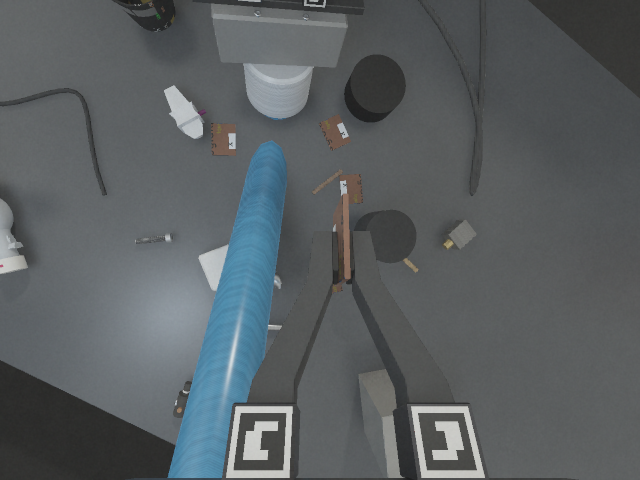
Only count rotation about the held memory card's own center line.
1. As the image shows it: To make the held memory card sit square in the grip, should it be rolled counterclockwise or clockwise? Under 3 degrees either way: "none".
Counterclockwise

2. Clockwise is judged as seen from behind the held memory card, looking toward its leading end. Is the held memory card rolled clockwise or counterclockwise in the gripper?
Clockwise

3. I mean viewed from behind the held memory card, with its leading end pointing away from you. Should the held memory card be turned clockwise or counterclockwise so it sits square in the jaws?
Counterclockwise

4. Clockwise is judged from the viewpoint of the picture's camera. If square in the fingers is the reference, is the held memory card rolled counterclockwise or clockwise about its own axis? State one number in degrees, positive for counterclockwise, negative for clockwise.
-6
